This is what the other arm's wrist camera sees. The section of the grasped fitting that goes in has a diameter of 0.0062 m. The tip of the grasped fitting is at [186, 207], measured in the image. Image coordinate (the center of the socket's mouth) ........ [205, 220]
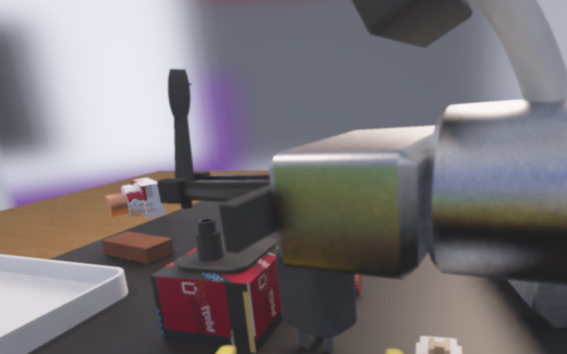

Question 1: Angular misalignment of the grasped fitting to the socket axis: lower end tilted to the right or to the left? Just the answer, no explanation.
Left
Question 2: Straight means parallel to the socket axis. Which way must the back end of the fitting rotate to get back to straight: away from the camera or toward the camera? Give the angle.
Away from the camera, 4°
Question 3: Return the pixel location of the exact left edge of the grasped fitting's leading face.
[180, 207]
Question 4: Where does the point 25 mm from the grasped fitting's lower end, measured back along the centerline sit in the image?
[183, 161]
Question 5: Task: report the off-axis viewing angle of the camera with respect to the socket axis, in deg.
76
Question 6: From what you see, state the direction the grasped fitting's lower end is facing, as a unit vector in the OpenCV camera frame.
[-0.03, 0.94, 0.34]
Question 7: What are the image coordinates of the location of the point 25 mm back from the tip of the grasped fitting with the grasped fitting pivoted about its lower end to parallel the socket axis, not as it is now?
[179, 160]
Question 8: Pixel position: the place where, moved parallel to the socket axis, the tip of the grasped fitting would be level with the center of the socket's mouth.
[189, 222]
